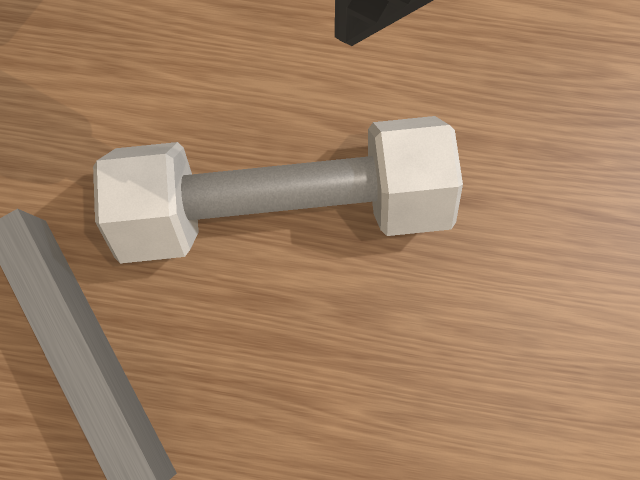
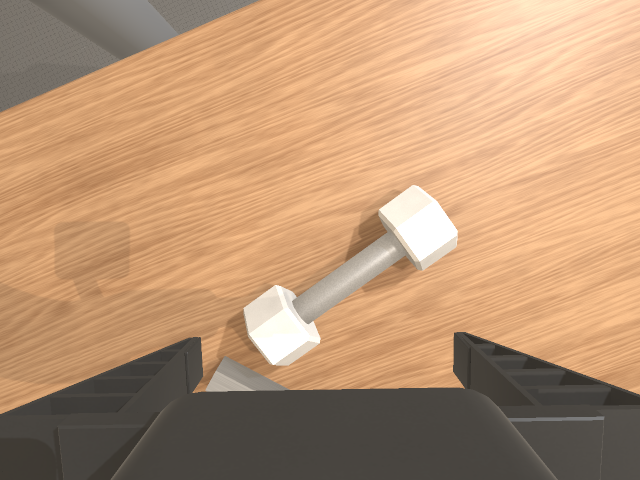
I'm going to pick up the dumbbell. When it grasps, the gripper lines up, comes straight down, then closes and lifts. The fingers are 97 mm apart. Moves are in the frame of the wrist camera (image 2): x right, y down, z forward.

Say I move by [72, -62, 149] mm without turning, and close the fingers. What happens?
It slips out of the fingers as they lift.
